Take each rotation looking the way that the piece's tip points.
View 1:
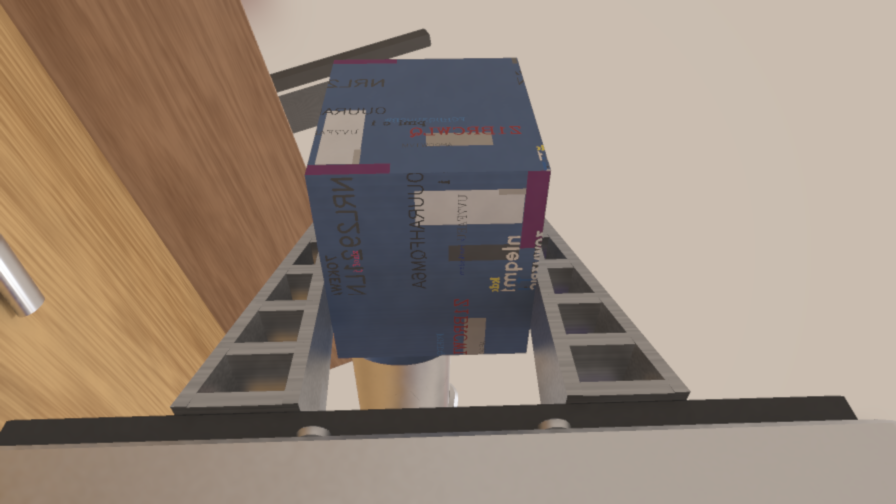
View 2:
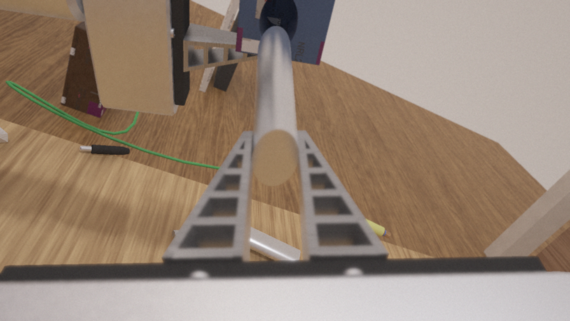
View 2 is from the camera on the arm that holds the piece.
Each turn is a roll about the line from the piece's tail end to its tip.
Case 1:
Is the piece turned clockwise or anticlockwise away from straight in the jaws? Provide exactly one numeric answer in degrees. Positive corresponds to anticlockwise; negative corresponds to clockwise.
-7.5
